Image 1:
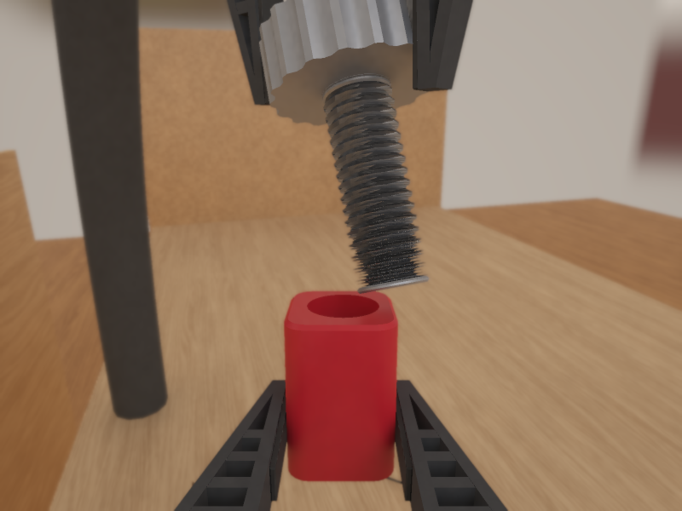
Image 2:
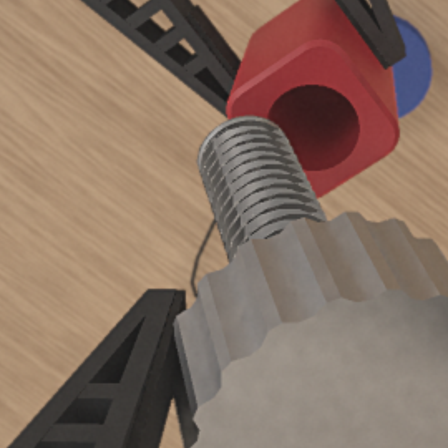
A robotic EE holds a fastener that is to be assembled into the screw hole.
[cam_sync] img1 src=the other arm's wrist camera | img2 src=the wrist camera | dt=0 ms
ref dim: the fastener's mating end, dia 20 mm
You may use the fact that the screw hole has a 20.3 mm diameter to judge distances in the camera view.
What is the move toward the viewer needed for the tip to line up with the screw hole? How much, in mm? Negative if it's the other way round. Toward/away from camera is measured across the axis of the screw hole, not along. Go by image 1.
-5.1

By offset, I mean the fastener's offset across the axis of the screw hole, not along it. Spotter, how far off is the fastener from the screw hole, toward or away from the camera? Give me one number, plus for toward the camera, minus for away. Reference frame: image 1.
+5.1 mm

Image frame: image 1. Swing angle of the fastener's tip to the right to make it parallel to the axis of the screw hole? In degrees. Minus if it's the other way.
-11

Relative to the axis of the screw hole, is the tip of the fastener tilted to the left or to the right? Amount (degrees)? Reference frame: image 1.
right, 11°

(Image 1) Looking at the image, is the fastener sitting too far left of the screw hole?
No

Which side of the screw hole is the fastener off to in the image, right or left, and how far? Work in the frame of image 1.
Right, 13.7 mm

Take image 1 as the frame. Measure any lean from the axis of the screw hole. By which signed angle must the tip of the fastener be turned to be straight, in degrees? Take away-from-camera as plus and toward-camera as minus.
+17°

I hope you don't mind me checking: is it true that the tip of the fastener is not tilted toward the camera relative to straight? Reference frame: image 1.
No
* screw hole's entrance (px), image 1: [343, 305]
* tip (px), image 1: [393, 287]
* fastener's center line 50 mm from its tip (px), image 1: [359, 108]
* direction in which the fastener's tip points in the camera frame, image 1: [0.18, 0.98, -0.09]
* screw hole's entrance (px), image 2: [312, 128]
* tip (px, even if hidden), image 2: [243, 154]
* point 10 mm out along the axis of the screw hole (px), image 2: [310, 148]
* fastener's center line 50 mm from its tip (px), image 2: [309, 315]
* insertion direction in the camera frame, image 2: [0.02, -0.35, 0.94]
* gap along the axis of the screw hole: 6.9 mm
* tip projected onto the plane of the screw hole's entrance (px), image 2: [246, 140]
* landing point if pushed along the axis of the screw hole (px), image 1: [392, 312]
